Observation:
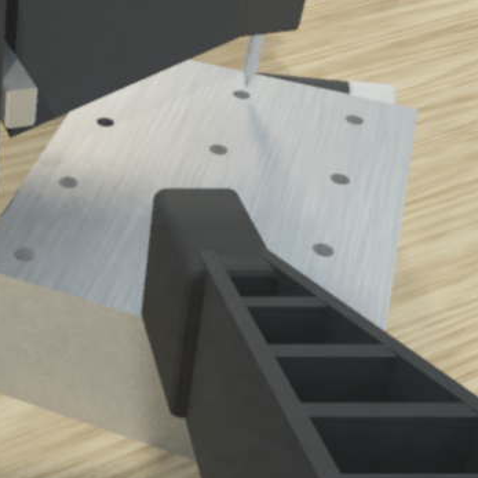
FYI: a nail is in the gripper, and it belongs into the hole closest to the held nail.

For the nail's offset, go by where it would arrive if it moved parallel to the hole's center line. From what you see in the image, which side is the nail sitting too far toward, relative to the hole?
The right
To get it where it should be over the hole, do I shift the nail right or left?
left
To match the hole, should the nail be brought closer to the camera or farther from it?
Closer
